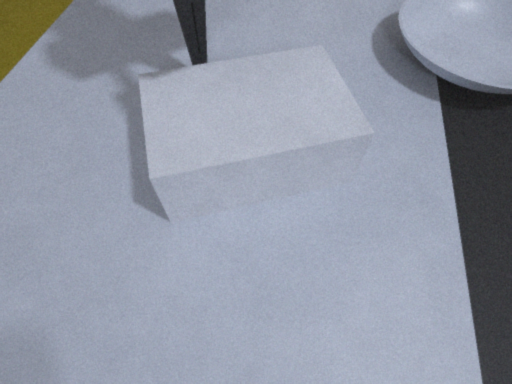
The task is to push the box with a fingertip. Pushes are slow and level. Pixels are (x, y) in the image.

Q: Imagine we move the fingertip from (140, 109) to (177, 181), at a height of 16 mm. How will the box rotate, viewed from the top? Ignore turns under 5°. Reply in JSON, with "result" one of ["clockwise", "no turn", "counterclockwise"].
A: {"result": "counterclockwise"}
